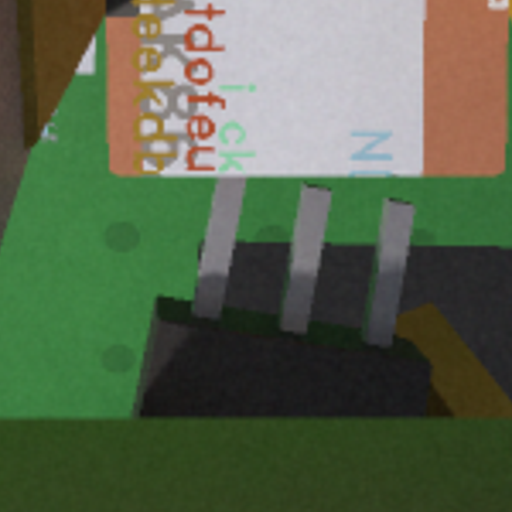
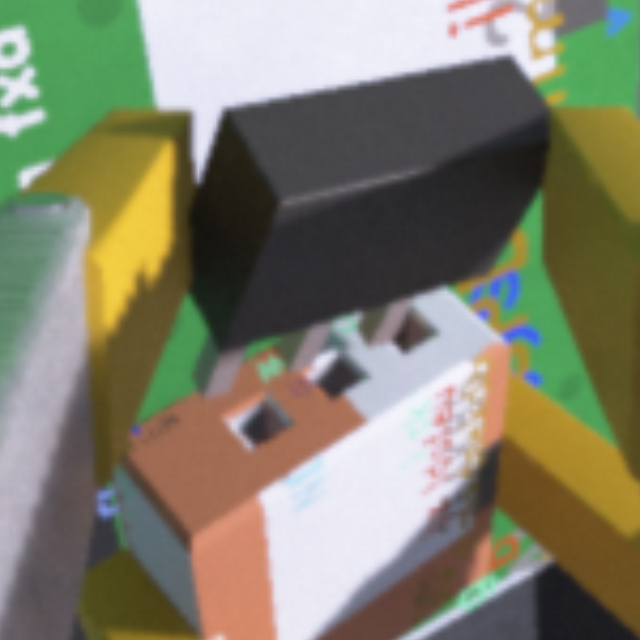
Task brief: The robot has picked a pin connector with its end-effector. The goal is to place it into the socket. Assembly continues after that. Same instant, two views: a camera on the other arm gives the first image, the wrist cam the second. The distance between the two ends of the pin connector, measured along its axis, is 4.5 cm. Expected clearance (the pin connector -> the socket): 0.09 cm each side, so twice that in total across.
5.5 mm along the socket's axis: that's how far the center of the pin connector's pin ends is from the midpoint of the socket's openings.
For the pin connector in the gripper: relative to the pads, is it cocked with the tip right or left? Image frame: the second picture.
left
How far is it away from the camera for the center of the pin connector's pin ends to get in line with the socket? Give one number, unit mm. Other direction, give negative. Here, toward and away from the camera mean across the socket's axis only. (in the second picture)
1.6
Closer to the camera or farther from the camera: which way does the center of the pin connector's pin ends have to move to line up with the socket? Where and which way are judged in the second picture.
farther
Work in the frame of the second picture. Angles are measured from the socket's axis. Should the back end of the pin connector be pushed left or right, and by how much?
Left, 17°
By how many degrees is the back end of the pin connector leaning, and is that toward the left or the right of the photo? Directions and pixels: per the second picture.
17°, toward the right.
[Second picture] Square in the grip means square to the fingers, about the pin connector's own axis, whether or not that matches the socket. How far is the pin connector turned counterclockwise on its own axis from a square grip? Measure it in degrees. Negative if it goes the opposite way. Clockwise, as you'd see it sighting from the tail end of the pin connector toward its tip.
29
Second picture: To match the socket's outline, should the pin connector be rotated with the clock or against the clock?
against
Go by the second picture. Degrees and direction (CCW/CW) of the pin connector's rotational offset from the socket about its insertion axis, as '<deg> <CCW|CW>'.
8 CW
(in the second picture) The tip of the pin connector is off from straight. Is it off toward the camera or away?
away
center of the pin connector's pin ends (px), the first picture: (317, 186)
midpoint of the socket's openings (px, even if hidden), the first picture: (280, 152)
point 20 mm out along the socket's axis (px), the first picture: (280, 291)
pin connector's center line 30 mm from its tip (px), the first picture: (275, 411)
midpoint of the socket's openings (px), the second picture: (334, 373)
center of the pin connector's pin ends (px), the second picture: (294, 358)
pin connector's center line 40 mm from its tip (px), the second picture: (391, 153)
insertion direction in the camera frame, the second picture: [0.00, 0.73, 0.69]
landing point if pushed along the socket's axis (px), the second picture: (296, 385)
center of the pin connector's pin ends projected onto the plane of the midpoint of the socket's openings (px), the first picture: (317, 148)
